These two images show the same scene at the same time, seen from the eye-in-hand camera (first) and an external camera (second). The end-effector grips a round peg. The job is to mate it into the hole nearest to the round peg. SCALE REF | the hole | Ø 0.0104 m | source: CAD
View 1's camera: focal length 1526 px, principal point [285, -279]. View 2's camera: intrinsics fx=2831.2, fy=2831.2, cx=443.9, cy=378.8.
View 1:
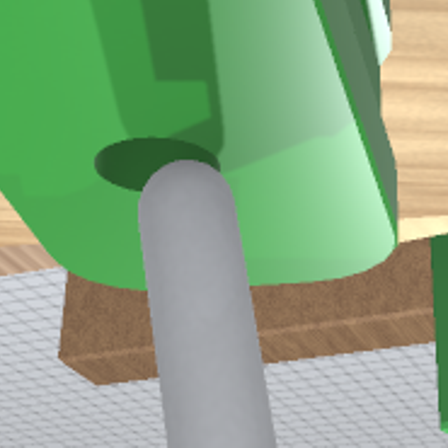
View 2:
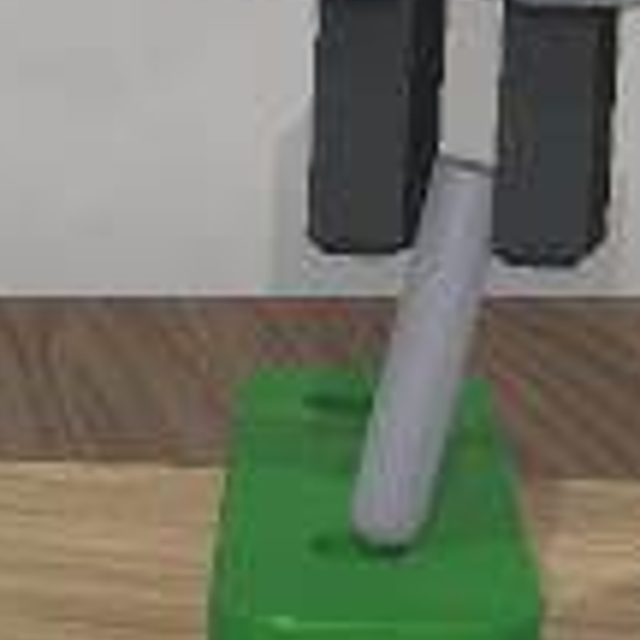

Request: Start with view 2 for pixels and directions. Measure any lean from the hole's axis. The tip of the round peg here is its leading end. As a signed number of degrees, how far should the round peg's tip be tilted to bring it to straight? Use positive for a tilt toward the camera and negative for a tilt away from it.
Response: +2°

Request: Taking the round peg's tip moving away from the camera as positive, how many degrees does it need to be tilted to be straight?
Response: -2°

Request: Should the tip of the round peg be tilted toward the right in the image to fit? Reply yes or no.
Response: yes

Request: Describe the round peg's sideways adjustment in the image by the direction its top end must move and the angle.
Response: Left, 11°
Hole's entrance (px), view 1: [157, 166]
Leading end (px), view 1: [179, 166]
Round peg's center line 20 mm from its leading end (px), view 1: [218, 420]
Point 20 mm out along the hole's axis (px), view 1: [138, 424]
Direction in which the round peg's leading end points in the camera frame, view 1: [-0.18, -0.73, 0.66]
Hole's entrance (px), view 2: [359, 546]
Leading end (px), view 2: [379, 543]
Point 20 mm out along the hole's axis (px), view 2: [367, 353]
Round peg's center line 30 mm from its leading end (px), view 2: [450, 262]
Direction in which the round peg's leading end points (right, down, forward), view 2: [-0.24, 0.94, 0.23]
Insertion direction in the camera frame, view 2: [-0.05, 0.98, 0.21]
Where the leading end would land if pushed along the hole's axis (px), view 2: [378, 546]
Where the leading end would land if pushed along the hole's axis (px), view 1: [180, 162]
